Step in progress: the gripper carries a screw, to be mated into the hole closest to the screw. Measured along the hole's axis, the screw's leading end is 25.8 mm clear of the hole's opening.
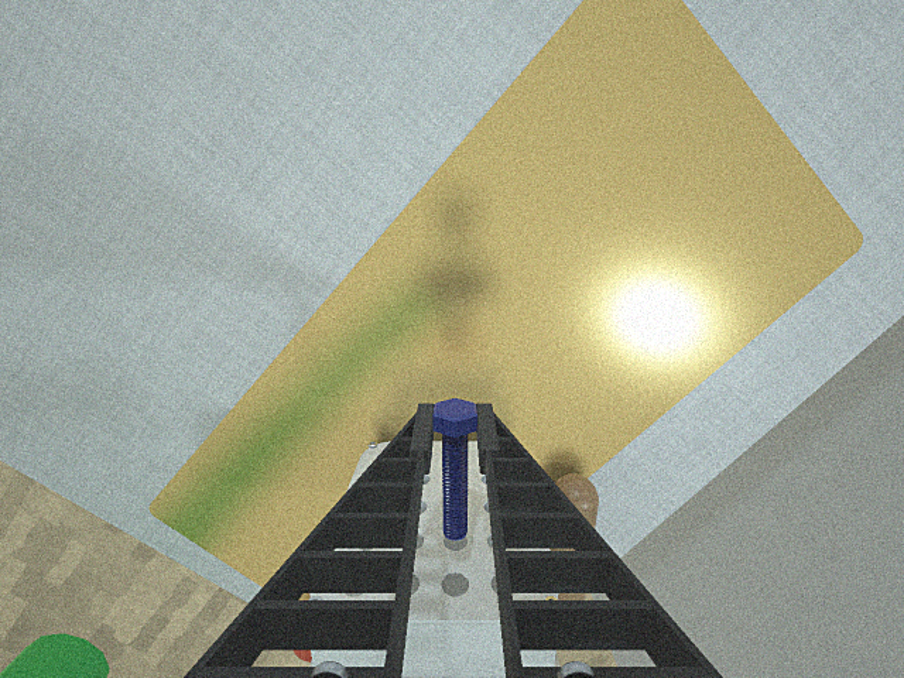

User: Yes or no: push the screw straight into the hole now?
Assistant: Yes. It's lined up and straight, so push it straight in.
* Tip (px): [455, 531]
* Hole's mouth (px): [455, 582]
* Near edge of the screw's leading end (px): [455, 541]
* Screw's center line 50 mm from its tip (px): [455, 418]
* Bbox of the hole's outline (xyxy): [441, 571, 469, 595]
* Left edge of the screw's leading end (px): [443, 531]
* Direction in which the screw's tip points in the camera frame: [0.00, 0.96, 0.27]
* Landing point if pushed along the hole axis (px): [455, 582]
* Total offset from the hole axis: 0 mm
